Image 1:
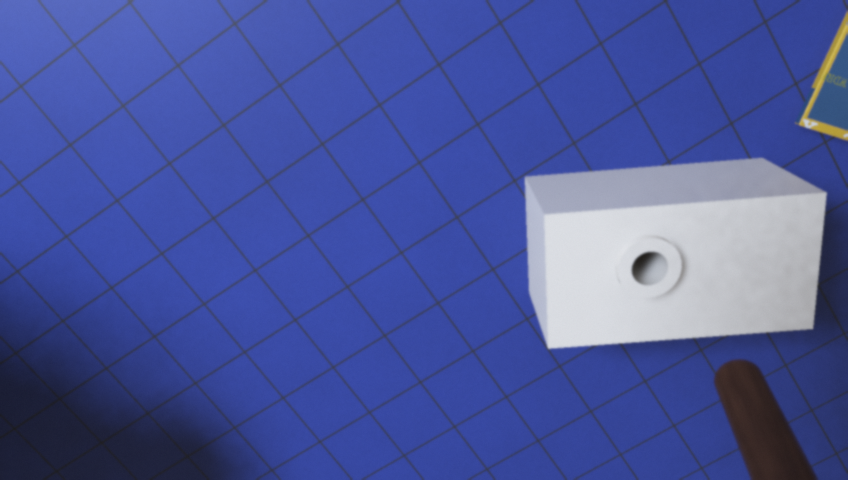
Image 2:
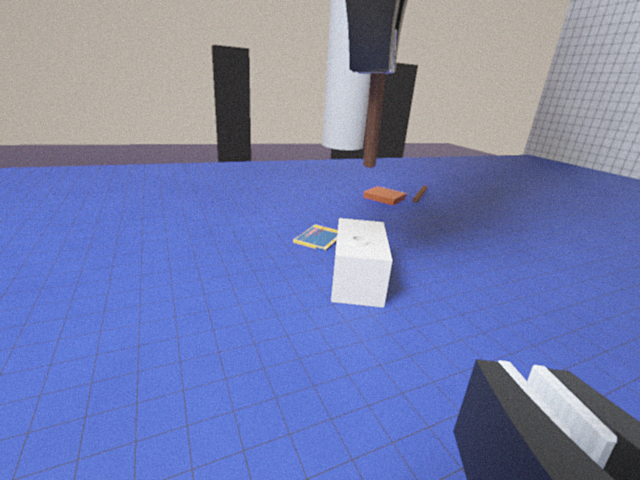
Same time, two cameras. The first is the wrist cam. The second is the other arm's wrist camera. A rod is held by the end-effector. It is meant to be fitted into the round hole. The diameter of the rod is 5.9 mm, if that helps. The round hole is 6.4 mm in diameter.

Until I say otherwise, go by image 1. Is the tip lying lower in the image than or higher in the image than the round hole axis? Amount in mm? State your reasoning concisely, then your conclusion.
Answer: Tip at [737, 378], round hole at [649, 268]
Gap along the axis ≈ 36.7 mm
Pushed straight in, it lands at [654, 271]
Its miss has a component of 3.3 px toward the bottom of the picture
Scale that way ≈ 5.38 px/mm
Offset = 3.3 / 5.38 = 0.6 mm
=> 0.6 mm lower

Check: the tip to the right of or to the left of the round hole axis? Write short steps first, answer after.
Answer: Tip at [737, 378], round hole at [649, 268]
Gap along the axis ≈ 36.7 mm
Pushed straight in, it lands at [654, 271]
Its miss has a component of 4.9 px to the right
Scale that way ≈ 5.74 px/mm
Offset = 4.9 / 5.74 = 0.9 mm
=> Right

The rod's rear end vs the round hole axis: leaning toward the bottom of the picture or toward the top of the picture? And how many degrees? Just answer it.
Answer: 2° up

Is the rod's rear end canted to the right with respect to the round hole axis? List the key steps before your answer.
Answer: Tip at [737, 378]
20 mm back along its center line: [779, 469]
If it were straight, that would be at [814, 476]
The difference has a component of 34.7 px to the left
At about 9.67 px/mm, that's 34.7 / 9.67 = 3.6 mm
Its rear end leans asin(3.6 / 20) = 10° that way, so its tip points to the right
=> No
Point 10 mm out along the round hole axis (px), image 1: [667, 291]
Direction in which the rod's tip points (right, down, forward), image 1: [0.18, -0.30, 0.94]
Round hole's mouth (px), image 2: [358, 238]
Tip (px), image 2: [369, 165]
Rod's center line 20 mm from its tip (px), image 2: [373, 121]
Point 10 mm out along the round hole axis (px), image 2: [361, 219]
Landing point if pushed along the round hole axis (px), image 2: [360, 237]

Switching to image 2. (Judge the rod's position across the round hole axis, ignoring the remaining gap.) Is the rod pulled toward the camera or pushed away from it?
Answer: pushed
